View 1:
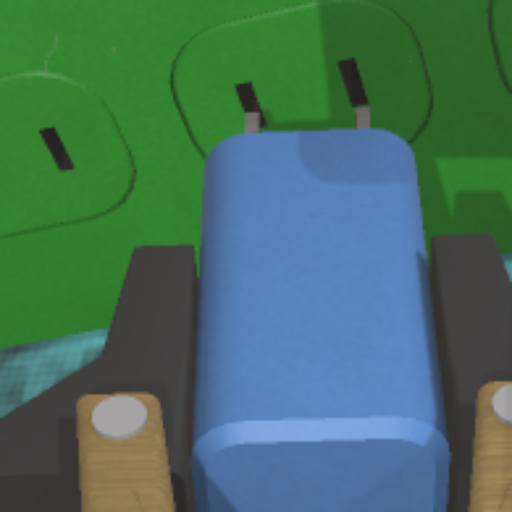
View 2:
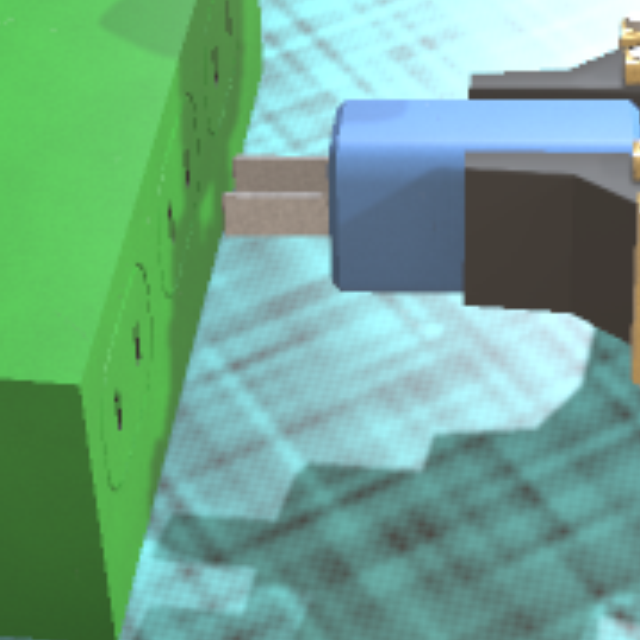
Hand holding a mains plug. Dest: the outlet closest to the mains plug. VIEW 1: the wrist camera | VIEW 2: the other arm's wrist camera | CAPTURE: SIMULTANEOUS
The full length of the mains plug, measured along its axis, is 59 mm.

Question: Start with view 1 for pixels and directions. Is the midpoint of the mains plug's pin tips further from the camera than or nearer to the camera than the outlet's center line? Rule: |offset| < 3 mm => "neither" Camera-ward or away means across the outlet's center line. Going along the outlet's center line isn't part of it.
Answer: neither
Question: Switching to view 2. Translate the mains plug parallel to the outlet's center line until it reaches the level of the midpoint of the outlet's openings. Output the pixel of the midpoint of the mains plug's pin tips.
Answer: x=180, y=191
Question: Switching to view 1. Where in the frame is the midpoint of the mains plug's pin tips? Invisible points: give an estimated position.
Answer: x=307, y=130
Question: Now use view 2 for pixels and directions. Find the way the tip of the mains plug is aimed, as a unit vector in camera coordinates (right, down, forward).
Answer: [-0.99, -0.01, 0.12]
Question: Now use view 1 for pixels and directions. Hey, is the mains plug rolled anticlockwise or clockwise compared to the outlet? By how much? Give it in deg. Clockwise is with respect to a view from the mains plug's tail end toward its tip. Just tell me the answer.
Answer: 15° clockwise
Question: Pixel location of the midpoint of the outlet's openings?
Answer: x=301, y=94
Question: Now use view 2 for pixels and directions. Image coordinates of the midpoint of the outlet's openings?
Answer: x=179, y=195
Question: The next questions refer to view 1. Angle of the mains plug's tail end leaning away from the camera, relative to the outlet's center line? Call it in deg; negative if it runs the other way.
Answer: -3
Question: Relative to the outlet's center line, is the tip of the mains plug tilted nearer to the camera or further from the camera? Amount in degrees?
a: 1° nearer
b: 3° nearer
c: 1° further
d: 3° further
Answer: d
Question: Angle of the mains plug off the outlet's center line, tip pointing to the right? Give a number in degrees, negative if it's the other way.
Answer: -3
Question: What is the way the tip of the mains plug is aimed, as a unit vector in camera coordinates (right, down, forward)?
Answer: [0.01, -0.71, 0.70]
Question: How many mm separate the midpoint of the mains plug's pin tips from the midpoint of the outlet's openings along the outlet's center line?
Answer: 7.2 mm
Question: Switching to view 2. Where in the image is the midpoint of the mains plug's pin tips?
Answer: x=228, y=194
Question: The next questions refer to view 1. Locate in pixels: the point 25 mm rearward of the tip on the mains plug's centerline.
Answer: x=312, y=271
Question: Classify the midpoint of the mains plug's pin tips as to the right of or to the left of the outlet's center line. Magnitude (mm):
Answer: 0.9 mm right
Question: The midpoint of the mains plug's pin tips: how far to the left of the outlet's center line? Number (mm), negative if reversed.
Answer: -0.9
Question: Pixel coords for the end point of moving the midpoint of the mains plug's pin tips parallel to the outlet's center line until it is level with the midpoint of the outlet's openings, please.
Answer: x=309, y=93
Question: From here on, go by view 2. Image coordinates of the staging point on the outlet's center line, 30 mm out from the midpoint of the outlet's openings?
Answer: x=382, y=209
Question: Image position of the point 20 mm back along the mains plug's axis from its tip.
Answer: x=364, y=195
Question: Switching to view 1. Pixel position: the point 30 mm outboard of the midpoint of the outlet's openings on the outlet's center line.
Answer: x=293, y=265
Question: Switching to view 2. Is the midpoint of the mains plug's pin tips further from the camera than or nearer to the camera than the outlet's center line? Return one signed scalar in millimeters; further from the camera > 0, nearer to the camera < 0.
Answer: +0.7
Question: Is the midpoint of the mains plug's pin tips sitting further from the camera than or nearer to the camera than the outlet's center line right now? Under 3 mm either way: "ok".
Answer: ok
